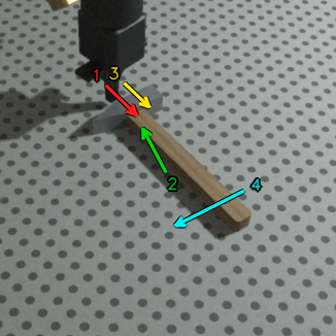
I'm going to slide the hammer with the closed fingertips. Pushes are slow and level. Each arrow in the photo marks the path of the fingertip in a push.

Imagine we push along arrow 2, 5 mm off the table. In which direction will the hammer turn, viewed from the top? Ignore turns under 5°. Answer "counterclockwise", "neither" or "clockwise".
counterclockwise
